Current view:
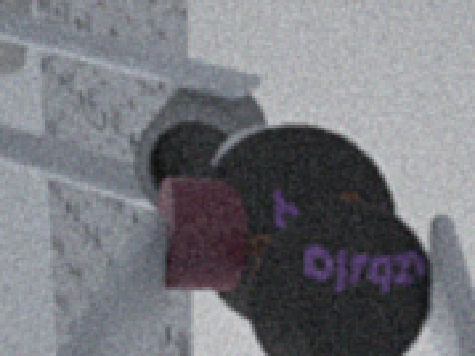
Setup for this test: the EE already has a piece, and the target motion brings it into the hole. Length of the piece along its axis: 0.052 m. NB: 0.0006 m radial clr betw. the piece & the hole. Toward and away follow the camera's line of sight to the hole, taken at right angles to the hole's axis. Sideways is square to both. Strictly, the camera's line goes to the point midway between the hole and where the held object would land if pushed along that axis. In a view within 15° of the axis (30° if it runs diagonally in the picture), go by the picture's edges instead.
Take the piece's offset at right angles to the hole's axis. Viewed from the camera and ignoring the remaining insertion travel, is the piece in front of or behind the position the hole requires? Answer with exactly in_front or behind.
in_front
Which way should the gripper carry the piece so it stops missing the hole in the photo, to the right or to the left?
It should carry it to the left.
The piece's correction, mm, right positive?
-12 mm
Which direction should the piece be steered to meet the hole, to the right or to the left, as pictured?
It should be steered to the left.
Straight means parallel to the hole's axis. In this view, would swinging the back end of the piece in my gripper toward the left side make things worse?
No
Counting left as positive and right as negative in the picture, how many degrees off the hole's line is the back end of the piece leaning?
-19°
